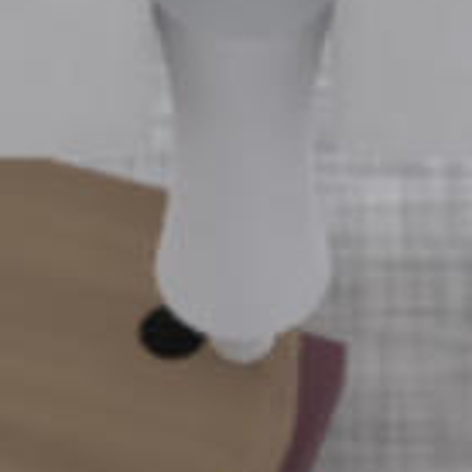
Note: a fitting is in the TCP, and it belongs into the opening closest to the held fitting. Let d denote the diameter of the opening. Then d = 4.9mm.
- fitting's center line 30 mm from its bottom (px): (242, 29)
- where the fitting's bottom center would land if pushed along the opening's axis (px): (242, 339)
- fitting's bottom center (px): (242, 337)
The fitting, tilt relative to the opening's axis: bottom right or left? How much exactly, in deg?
0 degrees
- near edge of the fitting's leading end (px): (243, 363)
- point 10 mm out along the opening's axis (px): (169, 239)
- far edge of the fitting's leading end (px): (242, 312)
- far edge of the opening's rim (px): (172, 304)
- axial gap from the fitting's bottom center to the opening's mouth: 0 mm
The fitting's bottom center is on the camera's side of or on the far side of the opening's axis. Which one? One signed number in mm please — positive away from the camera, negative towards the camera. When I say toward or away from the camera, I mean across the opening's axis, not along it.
-1
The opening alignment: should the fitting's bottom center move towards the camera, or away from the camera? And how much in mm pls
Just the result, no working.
away, 1 mm
